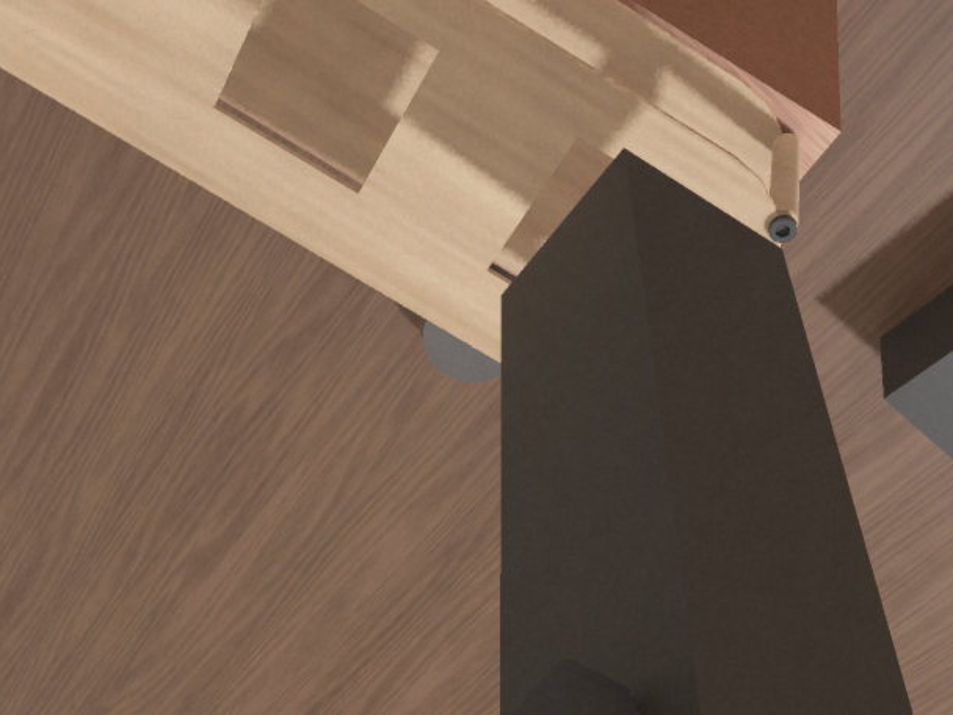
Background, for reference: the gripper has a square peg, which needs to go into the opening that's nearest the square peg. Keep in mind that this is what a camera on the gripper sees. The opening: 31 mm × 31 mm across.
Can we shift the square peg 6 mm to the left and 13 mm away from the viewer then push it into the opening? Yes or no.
No. Swing the square peg's back end 10 deg to the left and 3 deg toward the viewer, pivoting on its tip. Turn it 5 deg anticlockwise, as seen from its back end. Then make that move, and guide it straight in.
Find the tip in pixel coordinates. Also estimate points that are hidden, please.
(637, 272)
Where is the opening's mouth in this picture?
(602, 250)
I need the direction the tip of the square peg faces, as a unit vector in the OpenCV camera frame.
[0.11, -0.70, 0.71]
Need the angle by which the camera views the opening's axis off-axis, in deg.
28
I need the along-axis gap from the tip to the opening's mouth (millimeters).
30
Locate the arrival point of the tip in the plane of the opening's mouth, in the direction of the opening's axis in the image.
(654, 190)
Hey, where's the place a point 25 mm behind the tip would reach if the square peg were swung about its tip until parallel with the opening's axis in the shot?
(620, 355)
